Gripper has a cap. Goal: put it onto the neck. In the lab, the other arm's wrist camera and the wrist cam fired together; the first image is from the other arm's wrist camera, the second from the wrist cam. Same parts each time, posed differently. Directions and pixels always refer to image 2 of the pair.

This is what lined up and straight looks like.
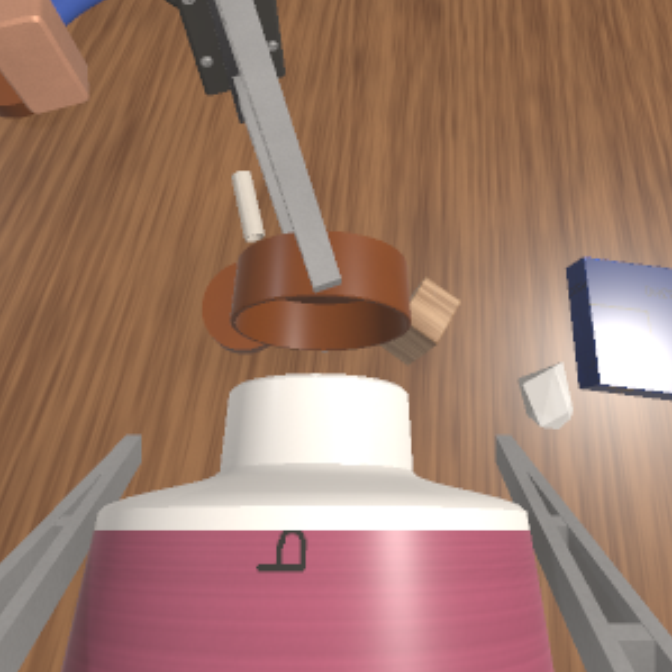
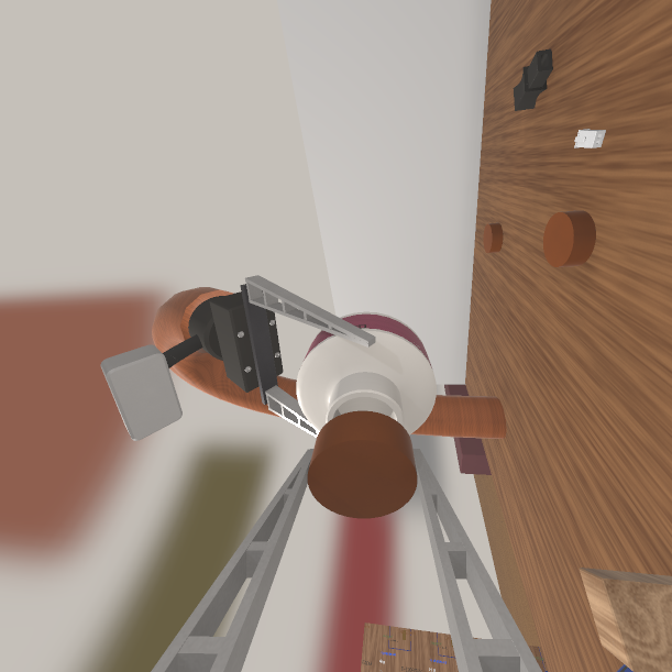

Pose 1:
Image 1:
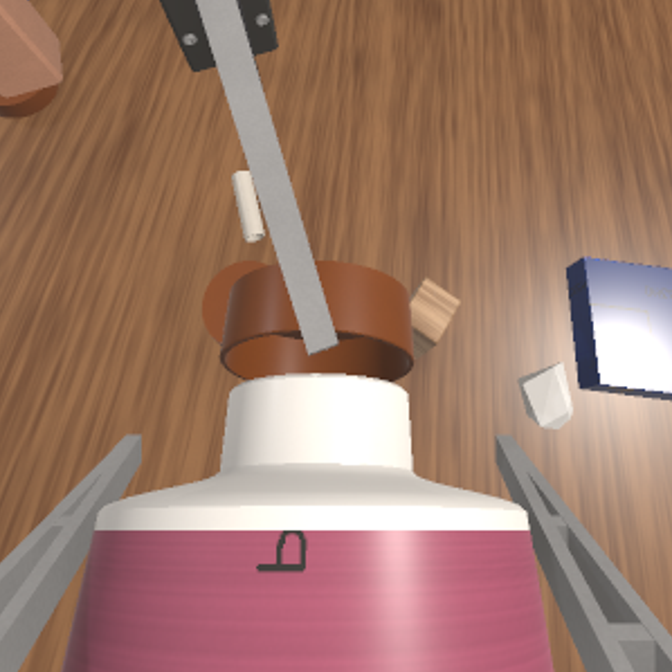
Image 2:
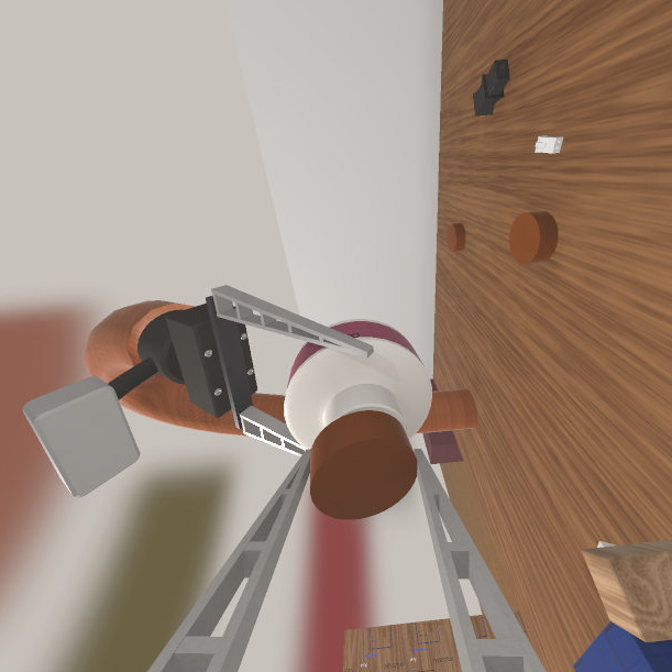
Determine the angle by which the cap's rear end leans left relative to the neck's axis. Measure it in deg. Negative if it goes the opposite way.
-4
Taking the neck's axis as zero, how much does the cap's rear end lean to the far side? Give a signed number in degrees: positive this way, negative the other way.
+1
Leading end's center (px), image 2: [360, 449]
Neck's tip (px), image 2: [366, 439]
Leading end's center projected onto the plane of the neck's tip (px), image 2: [358, 439]
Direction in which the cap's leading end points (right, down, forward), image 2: [-0.22, -0.33, 0.92]
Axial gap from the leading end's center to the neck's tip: 5.7 mm

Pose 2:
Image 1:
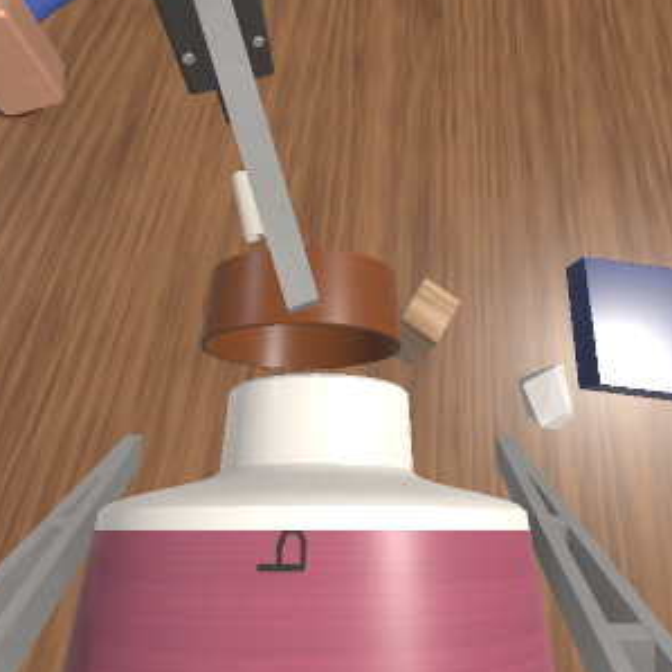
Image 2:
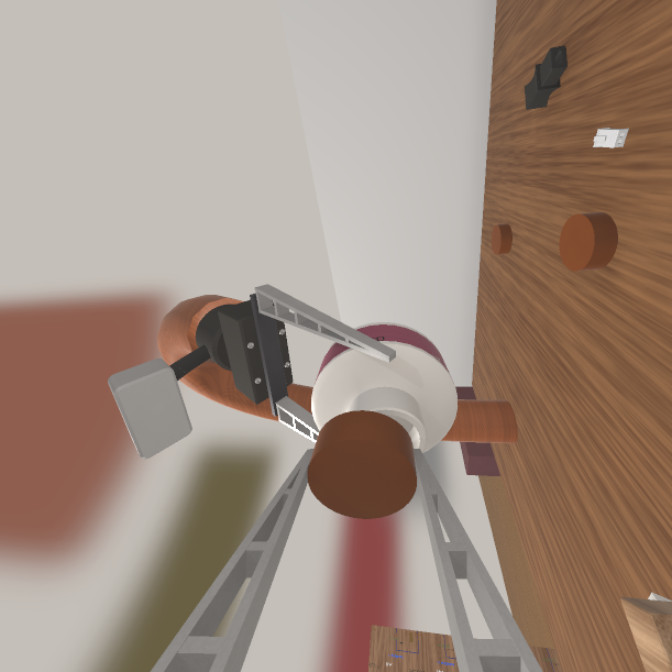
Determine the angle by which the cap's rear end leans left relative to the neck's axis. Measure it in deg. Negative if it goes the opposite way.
+2
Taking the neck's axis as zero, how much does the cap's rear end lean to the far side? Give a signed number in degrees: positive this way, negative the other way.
0
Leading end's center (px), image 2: [364, 449]
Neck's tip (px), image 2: [385, 441]
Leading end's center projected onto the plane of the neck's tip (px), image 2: [365, 436]
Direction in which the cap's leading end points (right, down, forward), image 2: [0.05, -0.32, 0.95]
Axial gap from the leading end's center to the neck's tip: 7.7 mm
